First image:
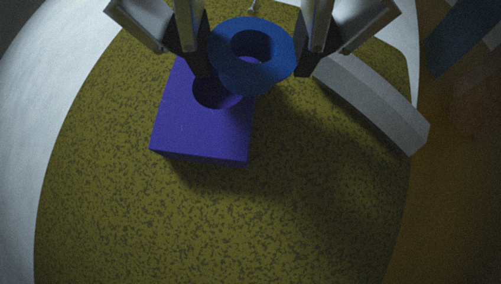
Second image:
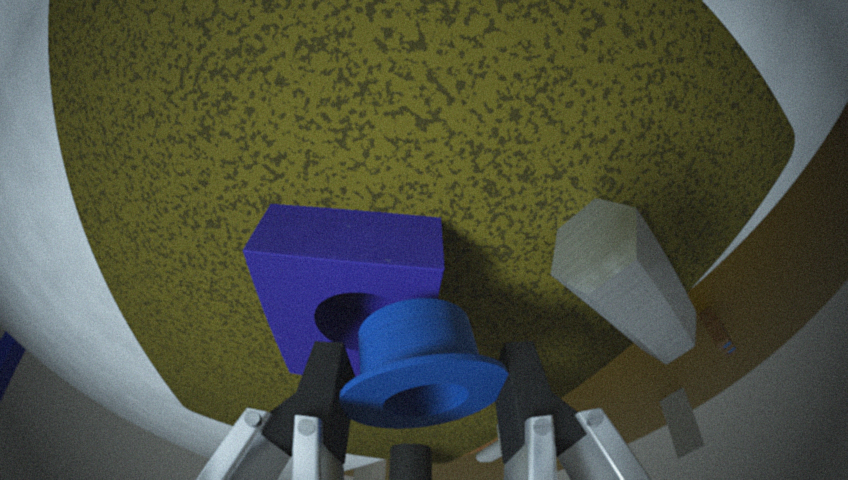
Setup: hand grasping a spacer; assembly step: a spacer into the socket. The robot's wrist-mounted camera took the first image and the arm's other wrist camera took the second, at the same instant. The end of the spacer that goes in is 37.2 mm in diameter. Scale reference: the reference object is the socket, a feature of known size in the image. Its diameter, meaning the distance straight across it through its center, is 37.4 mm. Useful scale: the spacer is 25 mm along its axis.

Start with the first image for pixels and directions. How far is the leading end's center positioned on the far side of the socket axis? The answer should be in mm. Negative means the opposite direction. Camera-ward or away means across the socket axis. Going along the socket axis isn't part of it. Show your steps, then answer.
The first image: leading end at x=247, y=71, socket at x=219, y=84
The second image: leading end at x=414, y=334, socket at x=364, y=326
Let g be the gap along the axis, d the offset away from the first image's camera, and s the offset to the right in the first image
s ≈ 18.9 mm
In the first image it looks 3.6 mm out along the axis: 0.56 g + 0.82 d - 0.11 s = 3.6
In the second image it looks 0.2 mm out along the axis: 0.82 g - 0.53 d - 0.2 s = 0.2
Solving: g = 6.5 mm, d = 2.5 mm
Answer: 2.5

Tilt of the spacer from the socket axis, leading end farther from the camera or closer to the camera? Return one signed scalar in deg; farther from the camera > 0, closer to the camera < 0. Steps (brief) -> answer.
Leading end at x=247, y=71
20 mm back along its center line: x=252, y=50
If it were straight, that would be at x=246, y=50
The difference has a component of 0.9 px closer to the camera
At about 1.3 px/mm, that's 0.9 / 1.3 = 0.7 mm
Its rear end leans asin(0.7 / 20) = 2° that way, so its leading end points farther from the camera
Answer: 2

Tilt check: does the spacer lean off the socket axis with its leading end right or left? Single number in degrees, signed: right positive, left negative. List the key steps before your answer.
Leading end at x=247, y=71
20 mm back along its center line: x=252, y=50
If it were straight, that would be at x=246, y=50
The difference has a component of 5.5 px right
At about 1.81 px/mm, that's 5.5 / 1.81 = 3.0 mm
Its rear end leans asin(3.0 / 20) = 9° that way, so its leading end points left
Answer: -9

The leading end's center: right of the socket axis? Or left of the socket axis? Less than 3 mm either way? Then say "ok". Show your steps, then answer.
Leading end at x=247, y=71, socket at x=219, y=84
Gap along the axis ≈ 6.5 mm
Pushed straight in, it lands at x=247, y=77
Its miss has a component of 28.6 px right
Scale that way ≈ 1.52 px/mm
Offset = 28.6 / 1.52 = 18.8 mm
Answer: right
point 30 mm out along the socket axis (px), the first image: x=211, y=54
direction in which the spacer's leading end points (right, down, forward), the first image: [-0.16, 0.26, 0.95]
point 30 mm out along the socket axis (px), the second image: x=354, y=402
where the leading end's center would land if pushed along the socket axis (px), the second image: x=414, y=318
